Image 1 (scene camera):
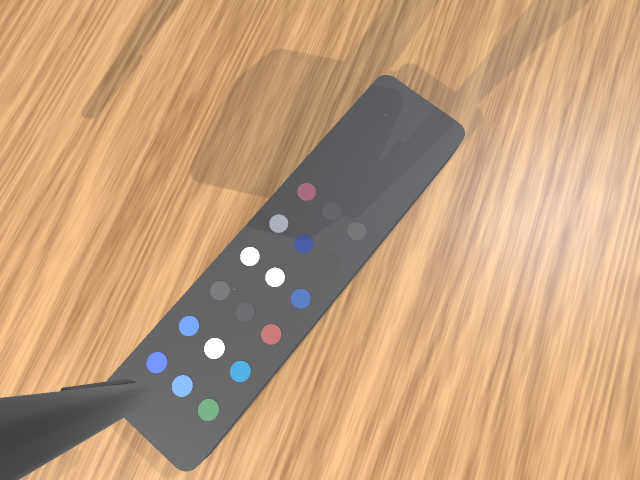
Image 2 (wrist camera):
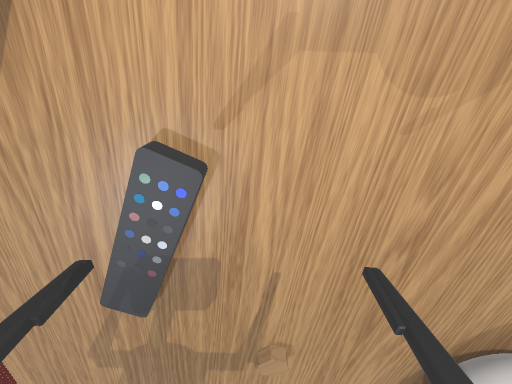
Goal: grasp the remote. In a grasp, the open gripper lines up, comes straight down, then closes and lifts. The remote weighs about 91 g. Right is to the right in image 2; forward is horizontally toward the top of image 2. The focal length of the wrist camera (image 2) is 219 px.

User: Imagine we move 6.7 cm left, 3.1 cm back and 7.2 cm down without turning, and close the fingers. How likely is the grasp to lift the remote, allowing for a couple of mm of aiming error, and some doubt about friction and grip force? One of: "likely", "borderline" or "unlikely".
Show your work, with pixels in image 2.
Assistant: Open fingertips: [83, 223] and [225, 227]
Their height above the table: 0.7 cm
Way in: clear.
The fingers overlap it by 1.0 cm from their tips.
Width at the pads: 4.7 cm
Once gripped, the pads press on it about 25° from head-on.
Weight: about 91 g
Center of mass: [147, 243], 1.8 cm horizontally from the middle of where it's gripped
The pads can hold that.
Answer: likely

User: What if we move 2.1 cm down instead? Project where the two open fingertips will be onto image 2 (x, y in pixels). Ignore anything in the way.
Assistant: [123, 231] and [344, 236]

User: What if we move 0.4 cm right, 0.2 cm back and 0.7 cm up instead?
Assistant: [94, 281] and [381, 288]

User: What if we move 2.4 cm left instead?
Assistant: [33, 262] and [302, 269]
